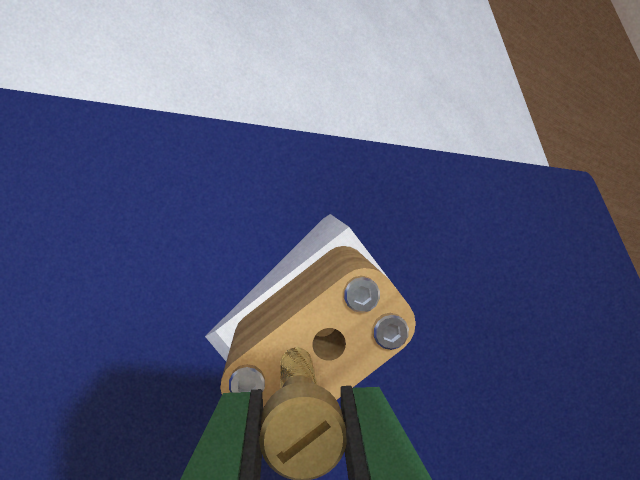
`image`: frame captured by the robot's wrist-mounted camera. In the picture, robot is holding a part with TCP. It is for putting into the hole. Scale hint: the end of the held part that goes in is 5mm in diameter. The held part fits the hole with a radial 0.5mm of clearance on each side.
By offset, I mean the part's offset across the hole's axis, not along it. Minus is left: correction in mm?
5.9 mm

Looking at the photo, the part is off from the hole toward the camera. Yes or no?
Yes

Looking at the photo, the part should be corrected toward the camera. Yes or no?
No

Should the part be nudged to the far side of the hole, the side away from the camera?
Yes
